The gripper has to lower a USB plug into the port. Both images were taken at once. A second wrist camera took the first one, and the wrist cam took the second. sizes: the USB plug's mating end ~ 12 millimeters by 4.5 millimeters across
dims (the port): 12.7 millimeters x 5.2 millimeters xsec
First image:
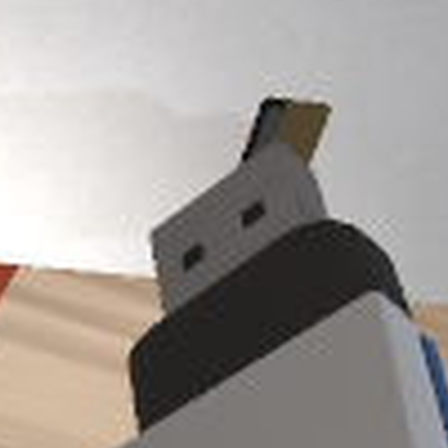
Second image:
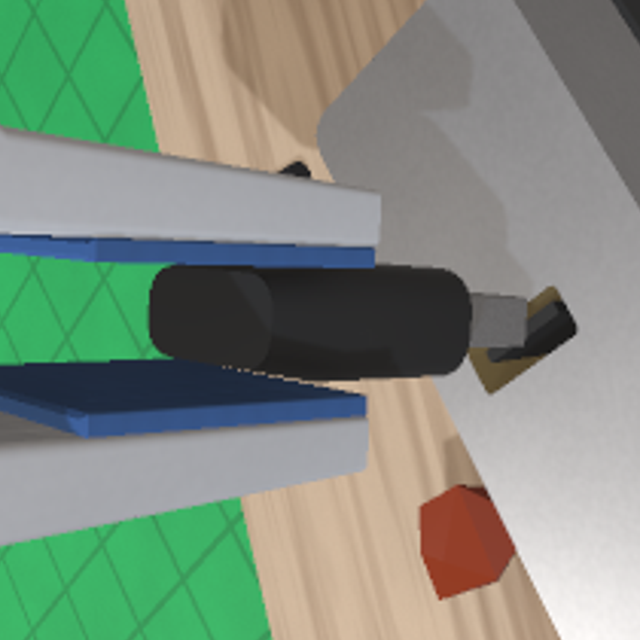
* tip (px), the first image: (230, 202)
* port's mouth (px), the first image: (273, 168)
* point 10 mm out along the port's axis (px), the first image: (302, 263)
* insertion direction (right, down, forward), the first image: [-0.07, -0.58, 0.81]
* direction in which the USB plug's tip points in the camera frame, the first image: [-0.03, -0.52, 0.85]
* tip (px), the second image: (475, 316)
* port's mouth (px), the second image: (520, 341)
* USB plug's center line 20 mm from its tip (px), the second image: (327, 316)
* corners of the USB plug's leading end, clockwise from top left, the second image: (427, 288), (529, 297), (526, 346), (424, 333)
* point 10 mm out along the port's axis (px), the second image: (451, 351)
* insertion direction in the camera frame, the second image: [0.76, -0.05, 0.65]
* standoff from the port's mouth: 3.3 mm
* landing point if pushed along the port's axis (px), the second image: (496, 313)
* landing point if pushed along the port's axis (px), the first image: (222, 172)
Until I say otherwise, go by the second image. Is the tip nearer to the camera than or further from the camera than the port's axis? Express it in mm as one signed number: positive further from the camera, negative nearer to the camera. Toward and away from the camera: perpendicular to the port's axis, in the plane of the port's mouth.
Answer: 2.3
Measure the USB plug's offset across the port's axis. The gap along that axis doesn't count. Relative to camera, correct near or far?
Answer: Near
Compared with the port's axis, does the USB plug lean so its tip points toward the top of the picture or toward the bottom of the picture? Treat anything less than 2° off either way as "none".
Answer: down
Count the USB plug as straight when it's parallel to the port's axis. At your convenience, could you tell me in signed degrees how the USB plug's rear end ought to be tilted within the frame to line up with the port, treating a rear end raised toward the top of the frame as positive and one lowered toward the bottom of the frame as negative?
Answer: -4°
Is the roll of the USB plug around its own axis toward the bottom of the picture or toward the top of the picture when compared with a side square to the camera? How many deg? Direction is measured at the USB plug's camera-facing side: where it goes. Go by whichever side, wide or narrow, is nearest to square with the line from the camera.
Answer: 5° down
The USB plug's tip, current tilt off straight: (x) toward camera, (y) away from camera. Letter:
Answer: y
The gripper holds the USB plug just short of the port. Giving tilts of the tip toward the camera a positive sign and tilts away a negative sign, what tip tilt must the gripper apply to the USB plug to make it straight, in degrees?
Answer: +2°
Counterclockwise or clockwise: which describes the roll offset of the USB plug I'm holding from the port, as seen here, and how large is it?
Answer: Clockwise, 36°.
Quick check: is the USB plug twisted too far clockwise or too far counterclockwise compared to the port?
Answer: clockwise
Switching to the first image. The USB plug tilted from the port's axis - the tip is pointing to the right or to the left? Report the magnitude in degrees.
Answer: 1° right
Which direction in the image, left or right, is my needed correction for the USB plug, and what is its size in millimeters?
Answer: Right, 3.6 mm
